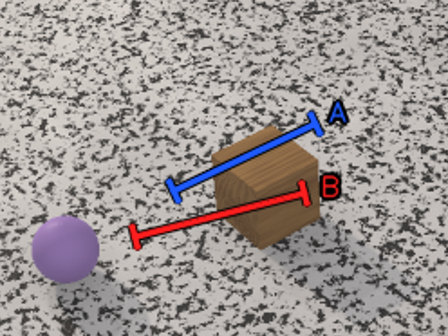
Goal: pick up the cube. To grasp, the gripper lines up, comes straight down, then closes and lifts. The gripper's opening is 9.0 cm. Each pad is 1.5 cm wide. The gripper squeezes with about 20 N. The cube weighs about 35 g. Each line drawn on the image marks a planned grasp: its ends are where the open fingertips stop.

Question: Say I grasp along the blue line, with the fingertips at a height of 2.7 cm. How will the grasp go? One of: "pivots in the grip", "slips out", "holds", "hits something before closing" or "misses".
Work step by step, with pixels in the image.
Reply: Open fingertips: (173, 191) and (315, 123)
Way in: clear.
The fingers overlap it by 1.2 cm from their tips.
Width at the pads: 3.8 cm
Once gripped, the pads press on it head-on.
Weight: about 35 g
Center of mass: (266, 187), 1.7 cm horizontally from the middle of where it's gripped
The pads can hold that.
Answer: holds
